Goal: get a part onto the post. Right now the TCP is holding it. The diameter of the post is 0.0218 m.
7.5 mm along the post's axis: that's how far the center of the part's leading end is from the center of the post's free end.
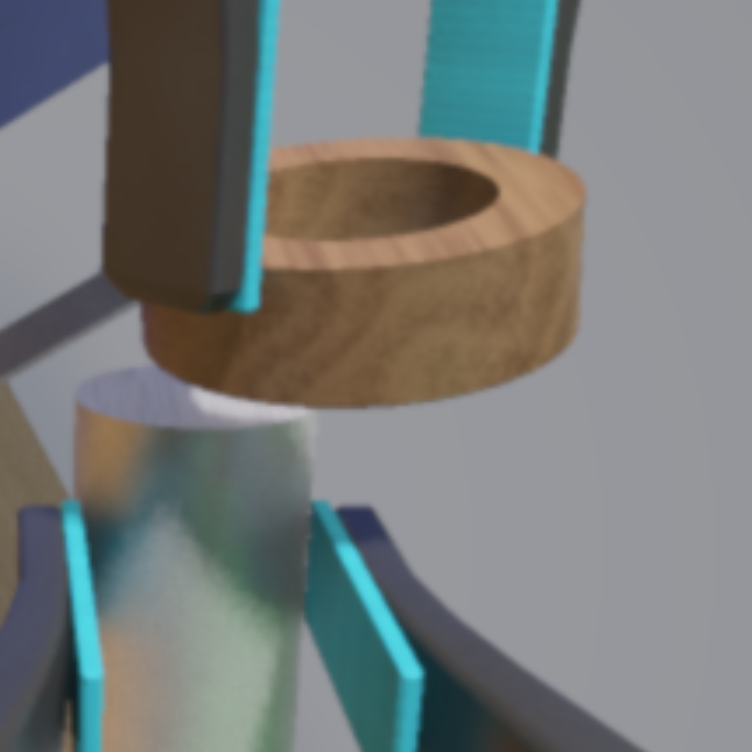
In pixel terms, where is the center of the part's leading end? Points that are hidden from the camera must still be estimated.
[355, 326]
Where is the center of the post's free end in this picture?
[195, 394]
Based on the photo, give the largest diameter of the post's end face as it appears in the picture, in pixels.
242
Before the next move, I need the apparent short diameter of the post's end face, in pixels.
64
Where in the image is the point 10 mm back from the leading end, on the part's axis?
[353, 213]
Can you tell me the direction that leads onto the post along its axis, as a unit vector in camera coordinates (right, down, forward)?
[0.00, 0.94, 0.35]
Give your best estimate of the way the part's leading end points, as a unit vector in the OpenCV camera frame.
[0.11, 0.89, 0.45]
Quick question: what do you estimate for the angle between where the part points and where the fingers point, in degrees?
11
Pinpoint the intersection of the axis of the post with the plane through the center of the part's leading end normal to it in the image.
[198, 312]
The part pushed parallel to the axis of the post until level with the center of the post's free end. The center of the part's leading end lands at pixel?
[349, 410]
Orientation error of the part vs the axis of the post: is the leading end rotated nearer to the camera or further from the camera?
further
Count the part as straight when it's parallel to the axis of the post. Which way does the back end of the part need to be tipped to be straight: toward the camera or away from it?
The back end needs to be tipped away from the camera.
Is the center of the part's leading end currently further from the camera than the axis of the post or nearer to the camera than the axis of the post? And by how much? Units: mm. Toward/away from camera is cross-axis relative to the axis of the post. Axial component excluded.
3.1 mm nearer
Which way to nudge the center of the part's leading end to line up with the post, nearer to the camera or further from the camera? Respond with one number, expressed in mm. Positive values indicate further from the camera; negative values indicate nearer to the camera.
3.1
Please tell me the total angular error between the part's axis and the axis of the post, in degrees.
9
